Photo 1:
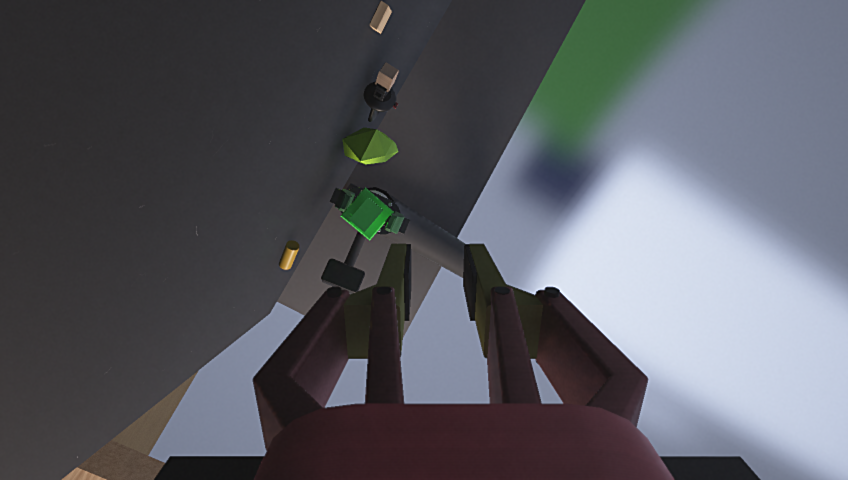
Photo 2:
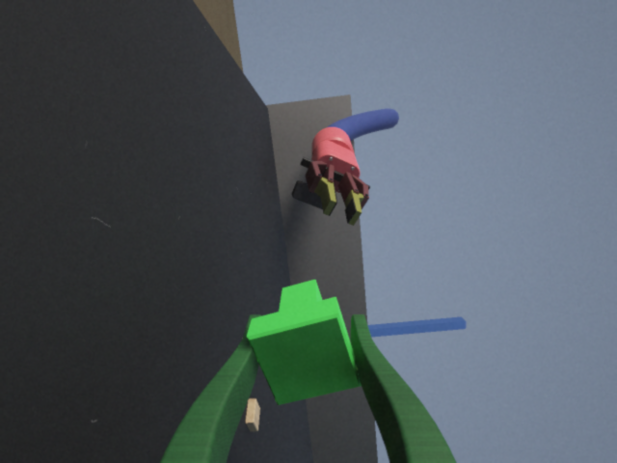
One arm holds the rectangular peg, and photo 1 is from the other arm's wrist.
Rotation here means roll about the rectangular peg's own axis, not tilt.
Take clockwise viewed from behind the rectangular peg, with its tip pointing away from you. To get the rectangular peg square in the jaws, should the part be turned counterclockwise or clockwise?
Clockwise

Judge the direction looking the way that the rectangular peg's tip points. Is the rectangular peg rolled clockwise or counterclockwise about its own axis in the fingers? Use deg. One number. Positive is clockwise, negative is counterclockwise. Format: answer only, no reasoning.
-17
